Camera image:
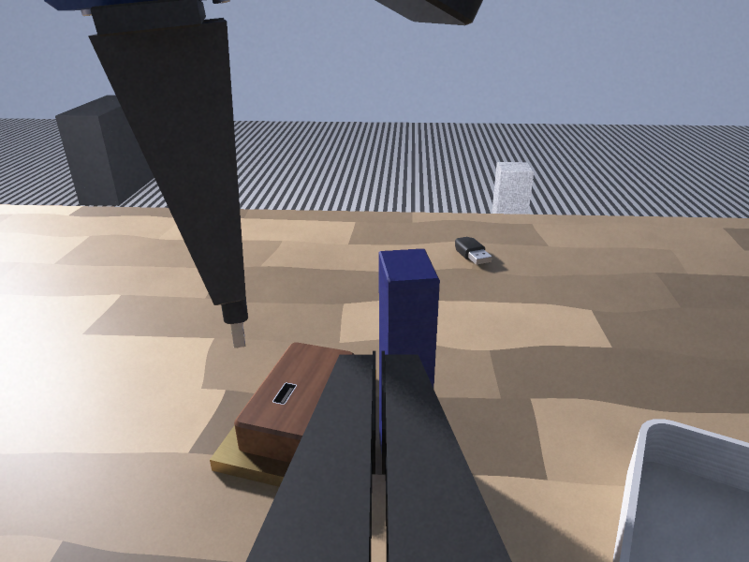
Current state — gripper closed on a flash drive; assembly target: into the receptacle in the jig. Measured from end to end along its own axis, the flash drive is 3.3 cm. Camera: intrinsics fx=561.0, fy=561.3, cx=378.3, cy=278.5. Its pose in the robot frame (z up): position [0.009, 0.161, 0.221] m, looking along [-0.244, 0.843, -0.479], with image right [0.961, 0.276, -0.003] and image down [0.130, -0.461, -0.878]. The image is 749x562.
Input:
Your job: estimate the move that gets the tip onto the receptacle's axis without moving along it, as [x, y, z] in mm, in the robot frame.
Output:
[15.2, 4.2, 0.0]
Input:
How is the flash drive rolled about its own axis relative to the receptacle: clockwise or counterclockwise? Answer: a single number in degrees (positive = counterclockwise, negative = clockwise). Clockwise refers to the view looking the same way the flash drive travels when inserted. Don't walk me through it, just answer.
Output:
31
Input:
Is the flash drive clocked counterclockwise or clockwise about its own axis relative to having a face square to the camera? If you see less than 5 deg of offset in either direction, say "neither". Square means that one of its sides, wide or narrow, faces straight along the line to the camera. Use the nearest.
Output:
neither
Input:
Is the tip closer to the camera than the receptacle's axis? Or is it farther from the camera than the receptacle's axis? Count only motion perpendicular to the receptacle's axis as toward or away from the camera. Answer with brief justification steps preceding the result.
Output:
Tip at [239, 339], receptacle at [284, 393]
Gap along the axis ≈ 27.5 mm
Pushed straight in, it lands at [247, 393]
Its miss has a component of 6.3 px farther from the camera
Scale that way ≈ 1.53 px/mm
Offset = 6.3 / 1.53 = 4.1 mm
Answer: farther
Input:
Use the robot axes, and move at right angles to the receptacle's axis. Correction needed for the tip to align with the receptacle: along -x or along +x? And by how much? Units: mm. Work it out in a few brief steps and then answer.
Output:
Move right ≈ 15.3 mm, along [0.86, 0.51, 0.00]
Move farther from the camera ≈ -4.1 mm, along [-0.51, 0.86, 0.00]
x: 15.3 × 0.86 + -4.1 × -0.51 = 15.2 mm
Answer: 15.2 mm +x
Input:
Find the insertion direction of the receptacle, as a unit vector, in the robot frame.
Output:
[0.00, 0.00, -1.00]
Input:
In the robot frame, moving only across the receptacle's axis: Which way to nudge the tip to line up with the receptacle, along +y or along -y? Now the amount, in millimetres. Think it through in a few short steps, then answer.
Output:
Move right ≈ 15.3 mm, along [0.86, 0.51, 0.00]
Move farther from the camera ≈ -4.1 mm, along [-0.51, 0.86, 0.00]
y: 15.3 × 0.51 + -4.1 × 0.86 = 4.3 mm
Answer: 4.3 mm +y
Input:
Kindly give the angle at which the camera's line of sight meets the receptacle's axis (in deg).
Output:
51
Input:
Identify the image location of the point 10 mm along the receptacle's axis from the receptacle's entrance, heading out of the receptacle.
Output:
[282, 374]
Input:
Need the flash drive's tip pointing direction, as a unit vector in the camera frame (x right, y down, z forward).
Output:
[0.00, 0.87, 0.49]
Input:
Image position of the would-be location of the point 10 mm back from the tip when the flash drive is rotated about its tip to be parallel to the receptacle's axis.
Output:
[236, 317]
